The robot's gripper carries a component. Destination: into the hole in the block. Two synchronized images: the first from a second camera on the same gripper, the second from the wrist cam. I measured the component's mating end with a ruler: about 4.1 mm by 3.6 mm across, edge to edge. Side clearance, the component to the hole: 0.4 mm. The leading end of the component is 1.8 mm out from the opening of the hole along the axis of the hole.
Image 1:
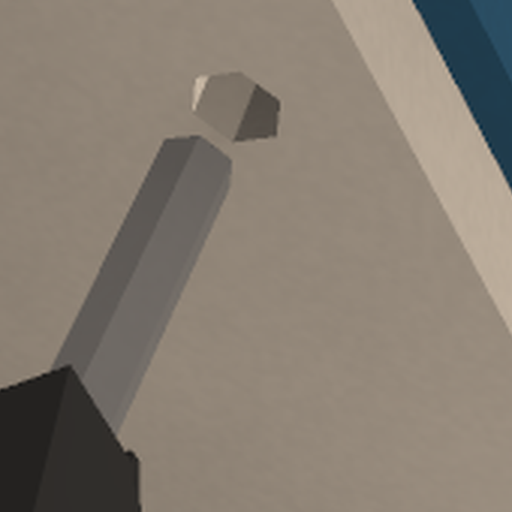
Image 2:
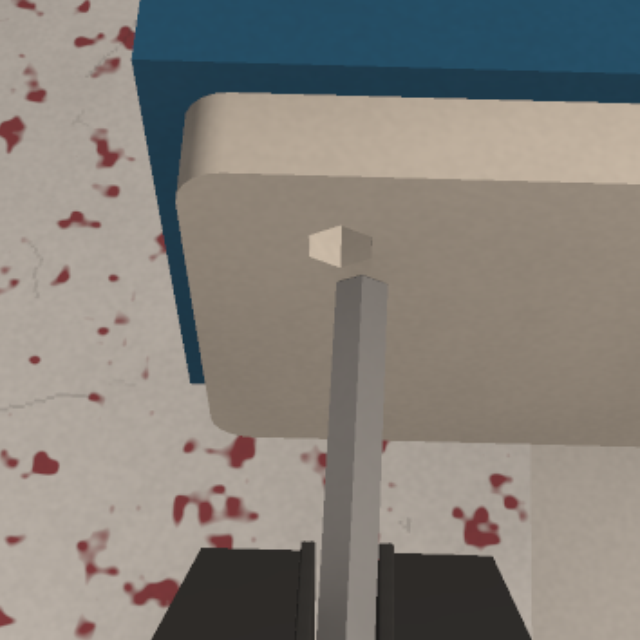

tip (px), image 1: [198, 160]
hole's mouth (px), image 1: [236, 107]
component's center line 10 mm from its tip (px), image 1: [129, 305]
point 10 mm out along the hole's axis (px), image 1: [177, 251]
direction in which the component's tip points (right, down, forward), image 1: [0.41, -0.55, 0.73]
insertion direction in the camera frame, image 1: [0.38, -0.56, 0.74]
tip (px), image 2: [361, 288]
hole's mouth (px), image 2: [340, 247]
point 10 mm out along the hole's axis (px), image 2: [335, 372]
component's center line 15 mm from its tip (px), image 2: [352, 485]
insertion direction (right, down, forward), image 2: [0.02, -0.86, 0.52]
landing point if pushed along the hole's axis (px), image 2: [362, 266]
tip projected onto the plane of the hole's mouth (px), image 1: [208, 135]
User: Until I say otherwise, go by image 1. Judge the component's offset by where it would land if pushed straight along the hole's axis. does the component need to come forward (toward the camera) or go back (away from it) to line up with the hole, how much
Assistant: forward, 2.7 mm
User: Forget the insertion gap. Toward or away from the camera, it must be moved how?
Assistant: Toward the camera
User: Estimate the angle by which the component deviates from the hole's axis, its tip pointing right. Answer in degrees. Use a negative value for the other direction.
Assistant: 2
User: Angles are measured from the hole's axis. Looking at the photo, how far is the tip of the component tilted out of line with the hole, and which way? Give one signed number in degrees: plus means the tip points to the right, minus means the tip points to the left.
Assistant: 2°
